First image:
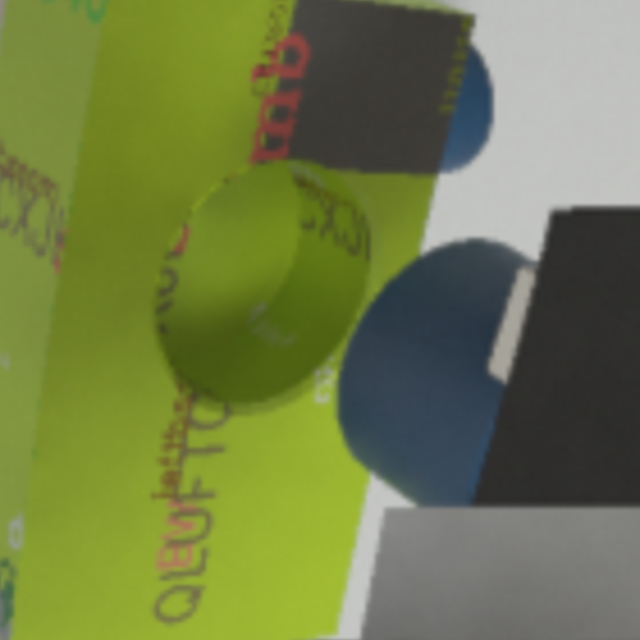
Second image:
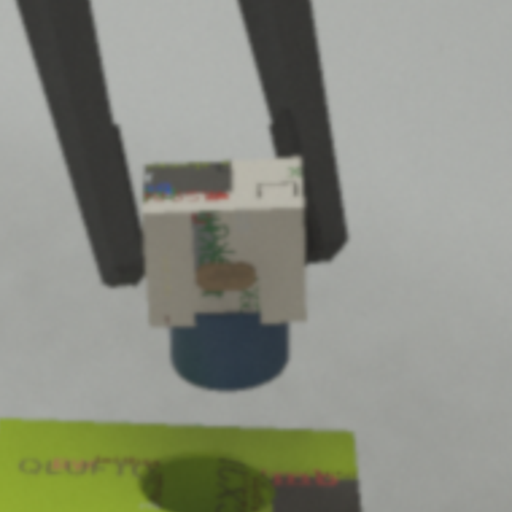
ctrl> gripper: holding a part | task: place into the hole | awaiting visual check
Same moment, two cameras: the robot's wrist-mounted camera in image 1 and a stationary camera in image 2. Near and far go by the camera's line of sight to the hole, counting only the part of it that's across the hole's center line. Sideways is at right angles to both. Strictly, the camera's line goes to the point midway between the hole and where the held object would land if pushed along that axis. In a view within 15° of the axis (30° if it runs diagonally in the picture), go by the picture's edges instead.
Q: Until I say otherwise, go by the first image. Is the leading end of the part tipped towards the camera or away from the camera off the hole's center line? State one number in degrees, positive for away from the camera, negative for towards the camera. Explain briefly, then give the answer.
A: Leading end at (432, 354)
10 mm back along its center line: (505, 402)
If it were straight, that would be at (501, 394)
The difference has a component of 8.0 px away from the camera
At about 7.19 px/mm, that's 8.0 / 7.19 = 1.1 mm
Its tail end leans asin(1.1 / 10) = 6° that way, so its leading end points towards the camera
=> -6
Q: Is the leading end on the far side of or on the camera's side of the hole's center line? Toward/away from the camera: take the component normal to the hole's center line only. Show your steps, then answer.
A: The first image: leading end at (432, 354), hole at (272, 287)
The second image: leading end at (230, 361), hole at (208, 484)
Let g be the gap along the axis, d the offset away from the first image's camera, and s the offset downward in the first image
s ≈ -2.4 mm
In the first image it looks 16.1 mm out along the axis: 0.65 g + 0.76 d + 0.01 s = 16.1
In the second image it looks 25.5 mm out along the axis: 0.88 g - 0.44 d + 0.19 s = 25.5
Solving: g = 28.1 mm, d = -2.8 mm
=> camera's side
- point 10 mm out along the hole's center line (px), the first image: (326, 320)
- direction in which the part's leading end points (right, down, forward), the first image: [-0.73, -0.45, 0.51]
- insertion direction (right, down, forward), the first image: [-0.70, -0.38, 0.60]
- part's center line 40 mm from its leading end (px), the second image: (222, 191)
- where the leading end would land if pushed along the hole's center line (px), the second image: (224, 481)
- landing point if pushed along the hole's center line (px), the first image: (266, 257)
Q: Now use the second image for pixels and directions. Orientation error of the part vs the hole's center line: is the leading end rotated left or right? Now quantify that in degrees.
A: right, 5 degrees
